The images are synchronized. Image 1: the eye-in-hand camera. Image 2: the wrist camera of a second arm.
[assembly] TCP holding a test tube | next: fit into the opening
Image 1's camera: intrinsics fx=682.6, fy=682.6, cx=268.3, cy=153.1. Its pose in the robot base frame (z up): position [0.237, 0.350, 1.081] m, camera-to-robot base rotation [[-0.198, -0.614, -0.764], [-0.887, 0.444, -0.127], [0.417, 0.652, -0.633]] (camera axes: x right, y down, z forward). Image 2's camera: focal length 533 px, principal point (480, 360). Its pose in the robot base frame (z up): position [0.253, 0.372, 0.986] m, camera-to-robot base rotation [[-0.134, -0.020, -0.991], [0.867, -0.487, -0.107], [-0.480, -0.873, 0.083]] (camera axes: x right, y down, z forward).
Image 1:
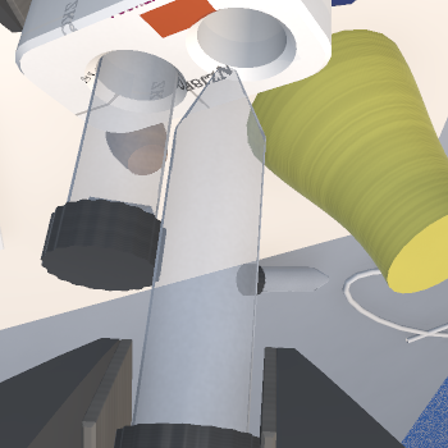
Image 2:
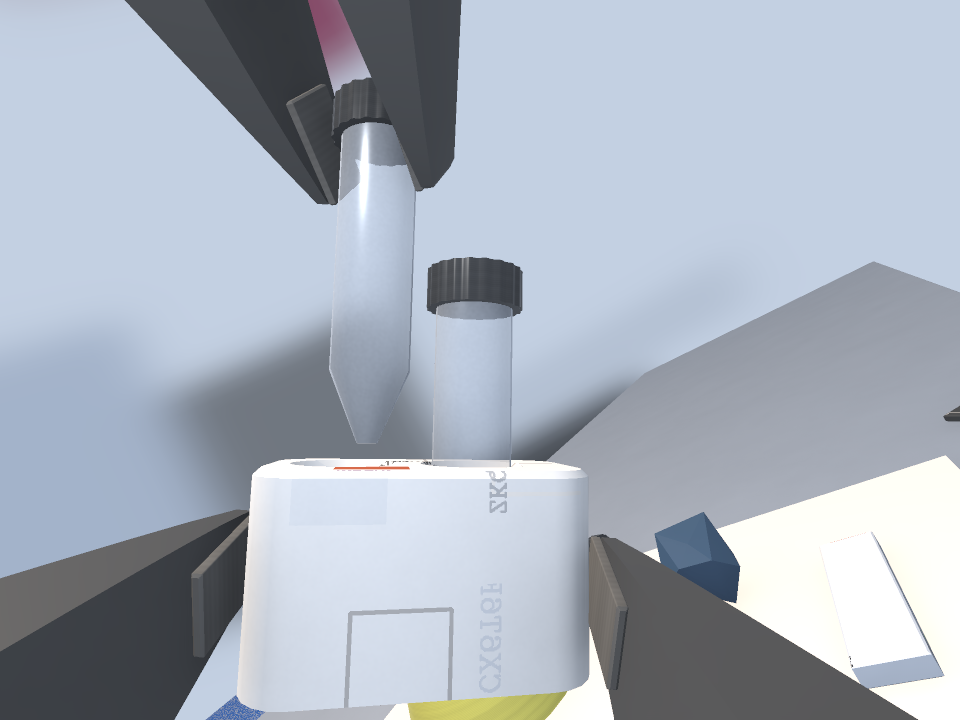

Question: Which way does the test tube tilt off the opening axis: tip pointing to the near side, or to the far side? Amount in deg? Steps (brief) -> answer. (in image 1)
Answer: Tip at (226, 73)
50 mm back along its center line: (198, 352)
If it were straight, that would be at (198, 352)
The difference has a component of 0.0 px to the near side
At about 1.97 px/mm, that's 0.0 / 1.97 = 0.0 mm
Its tail end leans asin(0.0 / 50) = 0° that way
So: 0°

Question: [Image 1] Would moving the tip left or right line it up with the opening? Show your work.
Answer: Tip at (226, 73), opening at (241, 47)
Gap along the axis ≈ 3.7 mm
Pushed straight in, it lands at (228, 57)
Its miss has a component of 11.7 px left
Scale that way ≈ 5.56 px/mm
Offset = 11.7 / 5.56 = 2.1 mm
So: Right

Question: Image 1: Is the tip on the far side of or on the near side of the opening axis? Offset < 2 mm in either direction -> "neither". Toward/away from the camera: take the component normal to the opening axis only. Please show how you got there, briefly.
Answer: Image 1: tip at (226, 73), opening at (241, 47)
Image 2: tip at (366, 443), opening at (346, 463)
Let g be the gap along the axis, d the offset away from image 1's camera, and s the offset to the right in image 1
s ≈ -2.1 mm
In image 1 it looks 4.9 mm out along the axis: 0.76 g + 0.65 d + 0.01 s = 4.9
In image 2 it looks 3.7 mm out along the axis: 1.0 g + 0.05 d + 0.04 s = 3.7
Solving: g = 3.6 mm, d = 3.3 mm
So: Far side
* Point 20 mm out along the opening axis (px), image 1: (232, 141)
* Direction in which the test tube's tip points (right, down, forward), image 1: [0.05, -0.85, 0.53]
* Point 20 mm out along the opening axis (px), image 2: (351, 357)
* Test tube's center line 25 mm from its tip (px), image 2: (372, 315)
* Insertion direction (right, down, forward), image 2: [-0.02, 0.99, -0.13]
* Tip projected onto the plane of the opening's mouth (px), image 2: (365, 462)

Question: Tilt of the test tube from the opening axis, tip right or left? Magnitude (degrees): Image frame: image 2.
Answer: 0°

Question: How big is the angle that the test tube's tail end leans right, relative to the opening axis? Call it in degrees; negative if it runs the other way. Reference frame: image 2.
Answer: 0
